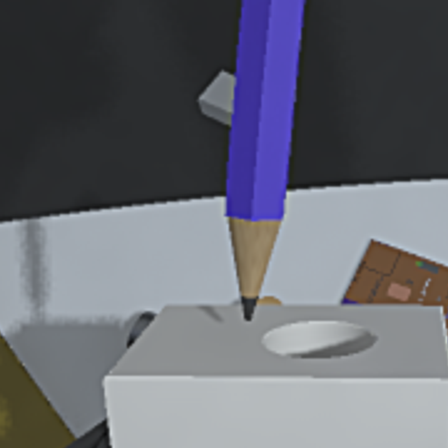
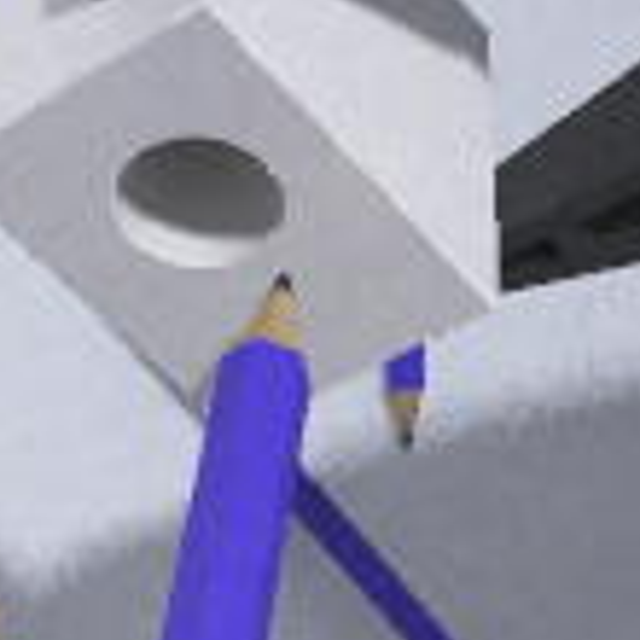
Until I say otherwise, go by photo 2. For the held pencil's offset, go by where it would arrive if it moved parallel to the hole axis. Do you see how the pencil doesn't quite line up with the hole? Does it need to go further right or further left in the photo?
It needs to go further left.
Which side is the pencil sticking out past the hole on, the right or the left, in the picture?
right
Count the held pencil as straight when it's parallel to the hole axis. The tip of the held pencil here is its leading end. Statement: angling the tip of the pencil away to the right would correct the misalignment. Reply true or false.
false
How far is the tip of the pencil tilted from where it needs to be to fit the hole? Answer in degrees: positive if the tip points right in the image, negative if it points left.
+5°
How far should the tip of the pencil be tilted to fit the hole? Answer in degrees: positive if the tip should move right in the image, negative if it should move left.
-5°
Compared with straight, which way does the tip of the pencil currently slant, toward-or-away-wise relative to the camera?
Away from the camera
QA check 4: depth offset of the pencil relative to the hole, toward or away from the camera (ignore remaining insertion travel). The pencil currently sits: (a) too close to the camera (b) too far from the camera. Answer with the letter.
b
